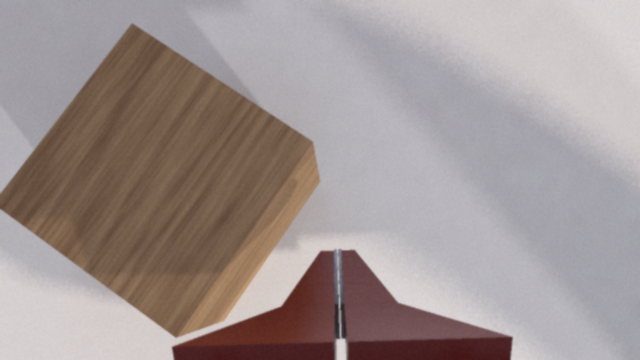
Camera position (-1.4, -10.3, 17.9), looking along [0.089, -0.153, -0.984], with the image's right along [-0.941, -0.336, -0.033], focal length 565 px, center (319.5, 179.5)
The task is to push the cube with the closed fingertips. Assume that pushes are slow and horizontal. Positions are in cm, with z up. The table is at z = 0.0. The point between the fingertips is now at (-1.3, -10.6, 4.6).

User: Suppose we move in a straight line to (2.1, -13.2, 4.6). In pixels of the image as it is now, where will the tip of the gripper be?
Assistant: (243, 118)

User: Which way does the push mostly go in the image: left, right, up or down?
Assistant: up

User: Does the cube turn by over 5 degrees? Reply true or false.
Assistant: true

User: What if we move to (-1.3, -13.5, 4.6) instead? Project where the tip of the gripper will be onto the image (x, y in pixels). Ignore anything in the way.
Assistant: (378, 149)

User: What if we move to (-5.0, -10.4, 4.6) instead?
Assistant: (491, 330)

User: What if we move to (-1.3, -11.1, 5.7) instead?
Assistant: (345, 242)

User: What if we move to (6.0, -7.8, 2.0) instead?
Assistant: (60, 276)

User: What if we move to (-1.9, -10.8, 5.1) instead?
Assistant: (367, 265)

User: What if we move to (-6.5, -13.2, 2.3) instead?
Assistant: (553, 240)
